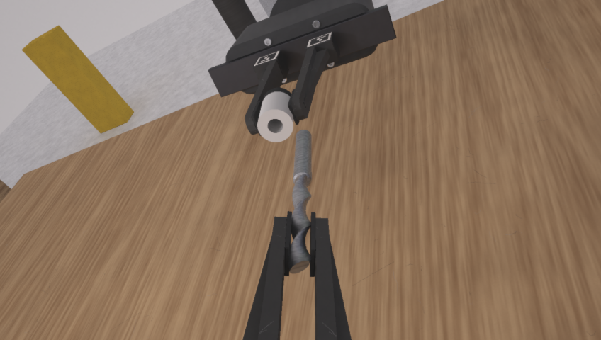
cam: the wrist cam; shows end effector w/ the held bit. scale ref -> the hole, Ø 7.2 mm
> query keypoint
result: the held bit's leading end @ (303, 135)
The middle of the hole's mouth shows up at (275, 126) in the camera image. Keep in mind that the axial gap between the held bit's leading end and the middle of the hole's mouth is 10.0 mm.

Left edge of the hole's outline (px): (267, 125)
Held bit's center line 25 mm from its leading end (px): (302, 162)
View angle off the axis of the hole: 24°
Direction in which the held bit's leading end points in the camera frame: [0.02, -0.49, 0.87]
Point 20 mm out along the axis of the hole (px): (272, 145)
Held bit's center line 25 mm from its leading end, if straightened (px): (302, 162)
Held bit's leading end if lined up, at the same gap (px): (273, 135)
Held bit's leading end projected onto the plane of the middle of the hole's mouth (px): (304, 126)
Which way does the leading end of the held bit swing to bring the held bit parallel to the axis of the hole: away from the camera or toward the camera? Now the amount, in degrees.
0°
